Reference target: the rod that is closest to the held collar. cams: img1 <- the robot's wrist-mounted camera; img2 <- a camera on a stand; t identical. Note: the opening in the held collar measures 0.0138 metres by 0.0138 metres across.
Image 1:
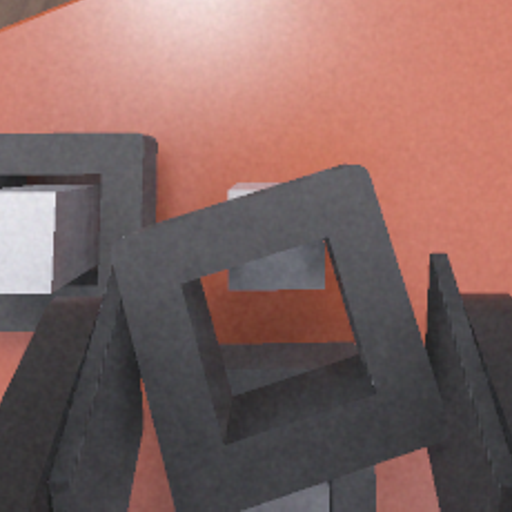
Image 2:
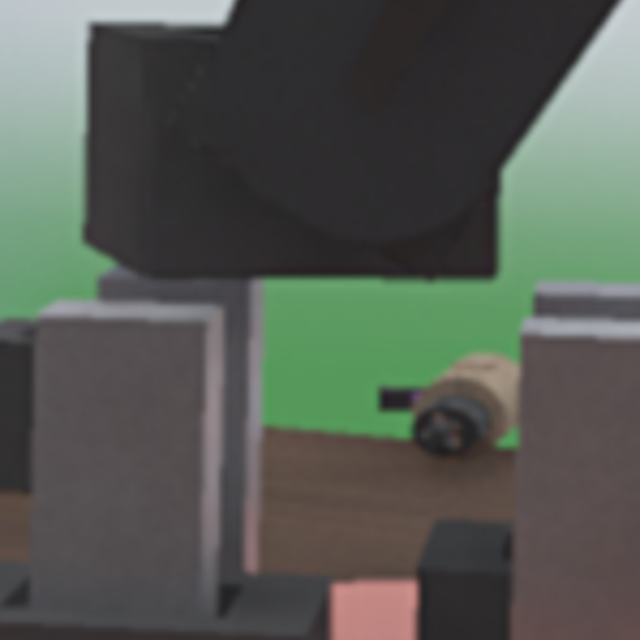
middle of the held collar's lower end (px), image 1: (277, 308)
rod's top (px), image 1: (276, 239)
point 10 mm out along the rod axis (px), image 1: (277, 248)
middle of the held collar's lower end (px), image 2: (284, 262)
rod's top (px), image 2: (182, 273)
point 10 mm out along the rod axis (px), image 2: (186, 127)
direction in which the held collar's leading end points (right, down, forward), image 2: [-0.02, 1.00, 0.05]
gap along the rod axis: 1.0 mm
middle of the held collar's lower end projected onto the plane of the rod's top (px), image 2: (283, 277)
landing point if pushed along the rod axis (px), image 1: (276, 306)
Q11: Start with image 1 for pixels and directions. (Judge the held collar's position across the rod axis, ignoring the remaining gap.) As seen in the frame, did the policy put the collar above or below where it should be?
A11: Below
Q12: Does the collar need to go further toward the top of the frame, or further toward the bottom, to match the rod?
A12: Further toward the top
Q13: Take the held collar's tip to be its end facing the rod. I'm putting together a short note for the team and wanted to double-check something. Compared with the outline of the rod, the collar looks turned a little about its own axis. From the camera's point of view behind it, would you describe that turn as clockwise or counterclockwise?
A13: Counterclockwise
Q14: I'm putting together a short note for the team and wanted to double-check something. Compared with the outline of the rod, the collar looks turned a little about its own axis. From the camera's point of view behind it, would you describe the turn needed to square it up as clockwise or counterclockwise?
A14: Clockwise
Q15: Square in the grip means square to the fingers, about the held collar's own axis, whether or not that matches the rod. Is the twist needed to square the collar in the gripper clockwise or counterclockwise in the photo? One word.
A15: clockwise
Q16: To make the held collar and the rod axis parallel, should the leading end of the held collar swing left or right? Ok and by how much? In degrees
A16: left, 1 degree
